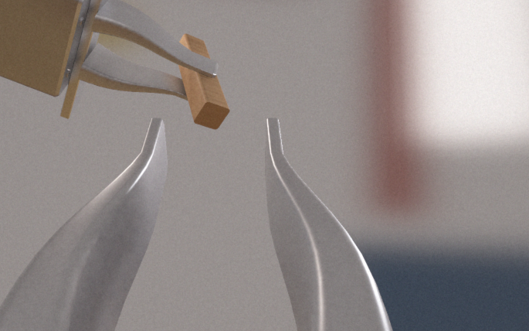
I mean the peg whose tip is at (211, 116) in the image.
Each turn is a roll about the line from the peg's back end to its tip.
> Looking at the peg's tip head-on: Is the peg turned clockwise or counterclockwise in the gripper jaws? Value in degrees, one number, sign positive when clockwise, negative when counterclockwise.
9
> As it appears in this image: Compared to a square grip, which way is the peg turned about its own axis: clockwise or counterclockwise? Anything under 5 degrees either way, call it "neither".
Clockwise
